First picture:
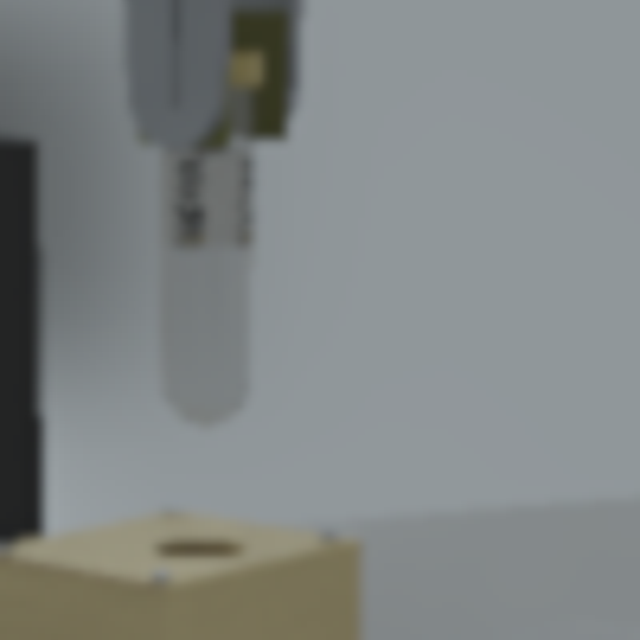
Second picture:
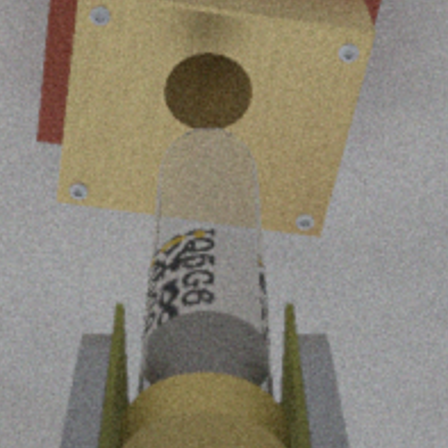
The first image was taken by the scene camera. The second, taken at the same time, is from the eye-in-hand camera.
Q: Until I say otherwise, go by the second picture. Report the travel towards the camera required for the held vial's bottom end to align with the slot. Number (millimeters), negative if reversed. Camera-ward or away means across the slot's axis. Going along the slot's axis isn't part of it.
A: -1.8
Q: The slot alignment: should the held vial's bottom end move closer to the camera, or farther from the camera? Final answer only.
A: Farther
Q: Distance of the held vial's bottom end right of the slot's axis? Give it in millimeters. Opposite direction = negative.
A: 0.0
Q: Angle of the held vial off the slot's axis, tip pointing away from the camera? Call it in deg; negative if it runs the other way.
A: 0
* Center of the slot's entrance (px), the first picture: (199, 548)
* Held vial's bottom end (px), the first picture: (205, 423)
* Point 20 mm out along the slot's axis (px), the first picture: (199, 462)
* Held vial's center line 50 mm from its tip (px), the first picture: (206, 199)
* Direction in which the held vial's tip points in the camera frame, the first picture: [0.01, 0.96, 0.27]
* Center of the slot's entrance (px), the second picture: (208, 92)
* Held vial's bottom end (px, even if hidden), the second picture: (208, 151)
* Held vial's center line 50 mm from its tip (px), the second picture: (206, 314)
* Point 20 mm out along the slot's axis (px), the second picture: (208, 136)
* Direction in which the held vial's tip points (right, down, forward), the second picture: [0.01, -0.46, 0.89]
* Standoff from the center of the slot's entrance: 29.1 mm
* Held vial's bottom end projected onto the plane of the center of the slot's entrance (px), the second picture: (208, 86)
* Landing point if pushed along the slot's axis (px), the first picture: (206, 549)
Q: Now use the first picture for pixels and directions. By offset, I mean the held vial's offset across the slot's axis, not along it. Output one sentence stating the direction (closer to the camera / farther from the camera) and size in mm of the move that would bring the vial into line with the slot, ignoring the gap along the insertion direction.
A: Move it 1.0 mm farther from the camera.
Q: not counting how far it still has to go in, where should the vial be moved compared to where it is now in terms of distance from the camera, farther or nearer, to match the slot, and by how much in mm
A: farther, 1.0 mm
